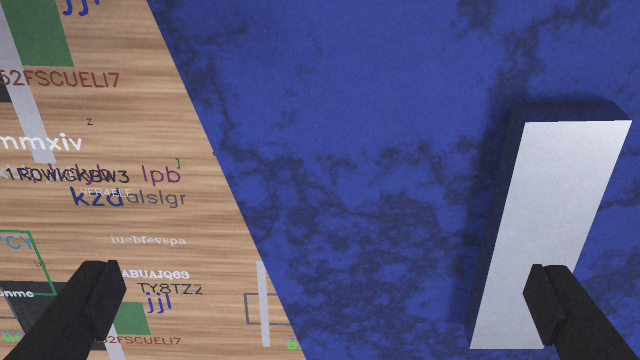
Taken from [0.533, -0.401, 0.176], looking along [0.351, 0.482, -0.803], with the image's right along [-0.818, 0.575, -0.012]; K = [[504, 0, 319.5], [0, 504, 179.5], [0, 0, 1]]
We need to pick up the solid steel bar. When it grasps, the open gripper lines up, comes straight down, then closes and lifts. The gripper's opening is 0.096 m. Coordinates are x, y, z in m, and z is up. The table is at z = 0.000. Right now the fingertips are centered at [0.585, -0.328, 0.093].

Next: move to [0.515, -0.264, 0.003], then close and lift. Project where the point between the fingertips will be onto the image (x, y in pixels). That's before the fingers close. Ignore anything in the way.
[564, 127]

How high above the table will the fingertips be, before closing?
0.003 m

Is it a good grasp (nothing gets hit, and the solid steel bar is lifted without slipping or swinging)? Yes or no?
No

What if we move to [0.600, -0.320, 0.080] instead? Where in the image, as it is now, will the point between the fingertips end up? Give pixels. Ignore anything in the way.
[295, 278]

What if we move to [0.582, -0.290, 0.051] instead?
[394, 244]

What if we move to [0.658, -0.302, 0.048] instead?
[205, 300]

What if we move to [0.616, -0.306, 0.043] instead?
[287, 239]

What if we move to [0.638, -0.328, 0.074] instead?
[180, 297]
